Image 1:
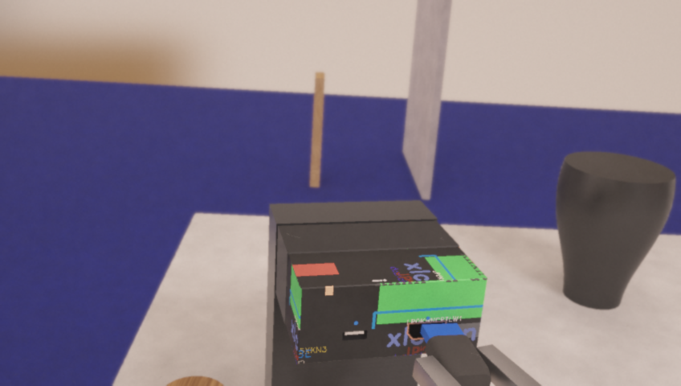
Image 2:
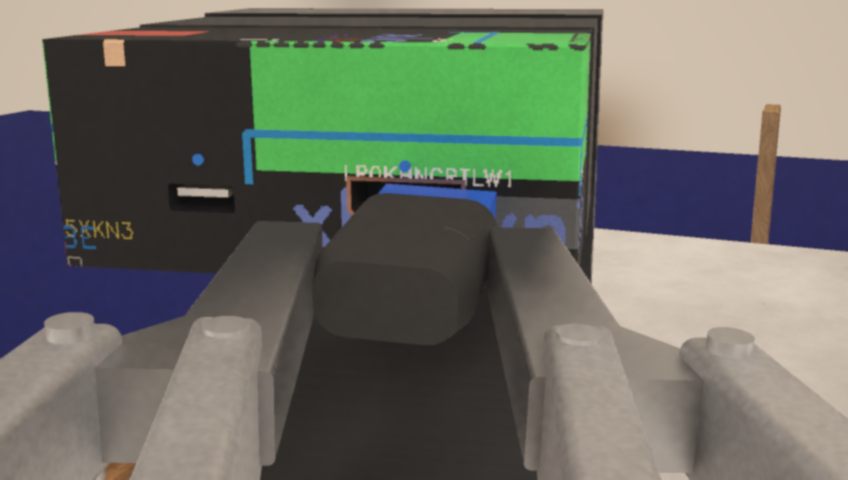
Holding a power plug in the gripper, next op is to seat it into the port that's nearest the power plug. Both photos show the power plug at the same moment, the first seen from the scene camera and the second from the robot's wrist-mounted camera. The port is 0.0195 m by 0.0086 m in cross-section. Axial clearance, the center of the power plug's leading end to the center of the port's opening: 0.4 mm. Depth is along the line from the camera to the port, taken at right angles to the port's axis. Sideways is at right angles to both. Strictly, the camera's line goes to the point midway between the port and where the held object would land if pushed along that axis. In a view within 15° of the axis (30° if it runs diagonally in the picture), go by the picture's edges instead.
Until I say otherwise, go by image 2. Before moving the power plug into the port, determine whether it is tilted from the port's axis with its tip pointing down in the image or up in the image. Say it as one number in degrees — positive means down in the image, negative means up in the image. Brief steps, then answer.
Tip at [440, 210]
30 mm back along its center line: [404, 270]
If it were straight, that would be at [404, 260]
The difference has a component of 10.4 px down in the image
At about 6.71 px/mm, that's 10.4 / 6.71 = 1.5 mm
Its rear end leans asin(1.5 / 30) = 3° that way, so its tip points up in the image
Answer: -3
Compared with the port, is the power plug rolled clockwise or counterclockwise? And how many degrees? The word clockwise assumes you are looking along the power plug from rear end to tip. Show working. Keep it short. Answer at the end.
Across its tip, its midline runs from [386, 206] to [495, 214]
Matched to the port, that would run from [386, 208] to [495, 212]
So it's rolled about 2° clockwise
Answer: Clockwise, 2°
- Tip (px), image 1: [438, 330]
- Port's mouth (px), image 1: [426, 330]
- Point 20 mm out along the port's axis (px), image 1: [440, 352]
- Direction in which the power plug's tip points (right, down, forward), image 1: [-0.22, -0.39, 0.89]
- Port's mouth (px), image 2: [405, 206]
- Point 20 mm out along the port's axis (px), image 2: [378, 236]
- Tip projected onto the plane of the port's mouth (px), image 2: [441, 209]
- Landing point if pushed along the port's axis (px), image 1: [437, 330]
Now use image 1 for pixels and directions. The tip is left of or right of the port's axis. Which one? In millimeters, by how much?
Right, 4.9 mm
